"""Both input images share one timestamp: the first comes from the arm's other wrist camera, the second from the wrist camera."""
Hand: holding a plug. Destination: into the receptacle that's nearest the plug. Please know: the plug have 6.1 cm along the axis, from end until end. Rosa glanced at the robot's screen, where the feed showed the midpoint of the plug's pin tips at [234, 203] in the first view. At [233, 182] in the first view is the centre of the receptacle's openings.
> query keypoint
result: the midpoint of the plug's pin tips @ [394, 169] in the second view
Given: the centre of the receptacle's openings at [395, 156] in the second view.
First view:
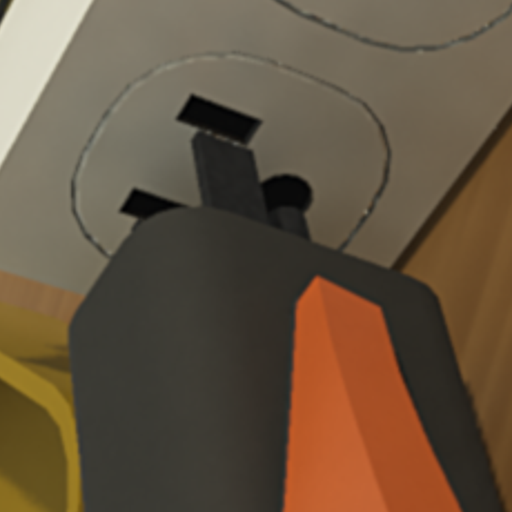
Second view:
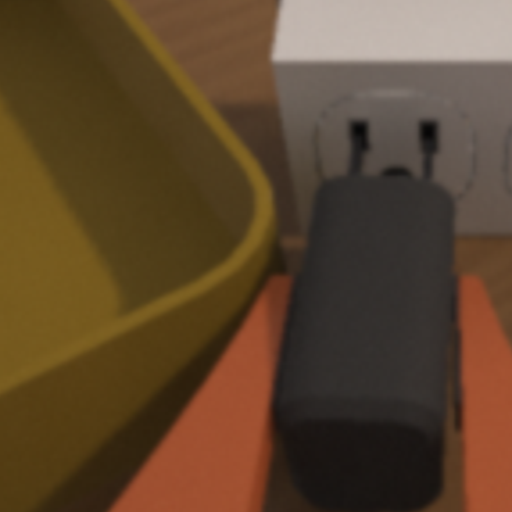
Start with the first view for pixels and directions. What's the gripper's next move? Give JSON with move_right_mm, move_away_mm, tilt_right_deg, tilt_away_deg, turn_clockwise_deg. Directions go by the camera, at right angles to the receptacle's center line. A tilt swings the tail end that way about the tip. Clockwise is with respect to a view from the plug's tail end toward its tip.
{"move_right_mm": 0.4, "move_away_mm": 0.3, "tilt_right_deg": 2, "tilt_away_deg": -2, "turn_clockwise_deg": -1}
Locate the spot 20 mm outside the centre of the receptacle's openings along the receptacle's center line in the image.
[265, 311]
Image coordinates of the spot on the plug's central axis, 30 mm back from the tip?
[277, 421]
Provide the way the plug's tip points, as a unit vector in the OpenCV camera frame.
[-0.19, -0.73, 0.66]
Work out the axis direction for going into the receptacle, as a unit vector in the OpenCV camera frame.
[-0.21, -0.70, 0.68]
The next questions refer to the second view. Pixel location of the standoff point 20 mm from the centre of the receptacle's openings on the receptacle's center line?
[392, 239]
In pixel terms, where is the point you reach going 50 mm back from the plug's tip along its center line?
[369, 407]
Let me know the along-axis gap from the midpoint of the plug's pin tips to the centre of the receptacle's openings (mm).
3.7 mm
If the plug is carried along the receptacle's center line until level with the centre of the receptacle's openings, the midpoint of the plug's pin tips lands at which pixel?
[395, 154]
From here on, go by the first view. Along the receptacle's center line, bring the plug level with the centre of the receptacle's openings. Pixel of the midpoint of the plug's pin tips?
[229, 181]
